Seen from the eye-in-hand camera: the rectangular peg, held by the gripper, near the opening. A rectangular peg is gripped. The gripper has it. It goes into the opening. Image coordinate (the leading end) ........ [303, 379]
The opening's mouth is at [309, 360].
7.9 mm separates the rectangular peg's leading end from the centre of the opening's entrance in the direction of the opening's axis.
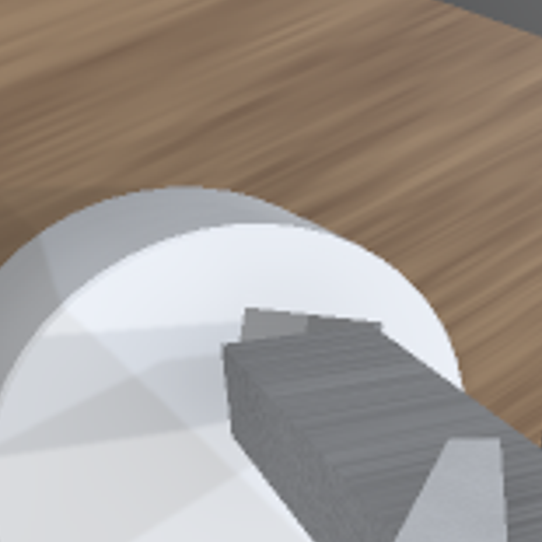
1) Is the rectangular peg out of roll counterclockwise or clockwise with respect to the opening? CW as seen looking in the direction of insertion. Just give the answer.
counterclockwise
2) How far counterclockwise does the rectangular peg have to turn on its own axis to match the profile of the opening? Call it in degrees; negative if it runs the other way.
-15
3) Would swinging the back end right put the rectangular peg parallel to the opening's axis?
yes
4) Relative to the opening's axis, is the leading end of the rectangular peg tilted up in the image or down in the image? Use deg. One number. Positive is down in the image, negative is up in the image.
1
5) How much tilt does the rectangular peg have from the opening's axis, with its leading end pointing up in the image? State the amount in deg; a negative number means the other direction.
-1
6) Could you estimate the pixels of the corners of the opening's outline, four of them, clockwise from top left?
[245, 306], [383, 322], [366, 408], [228, 400]
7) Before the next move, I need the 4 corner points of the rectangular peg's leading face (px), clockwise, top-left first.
[220, 344], [371, 324], [377, 410], [232, 436]
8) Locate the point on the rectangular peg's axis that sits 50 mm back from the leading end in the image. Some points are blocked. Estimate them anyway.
[397, 470]
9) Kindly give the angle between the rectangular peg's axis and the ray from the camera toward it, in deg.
25°
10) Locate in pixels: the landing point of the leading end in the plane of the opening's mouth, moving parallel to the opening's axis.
[287, 367]
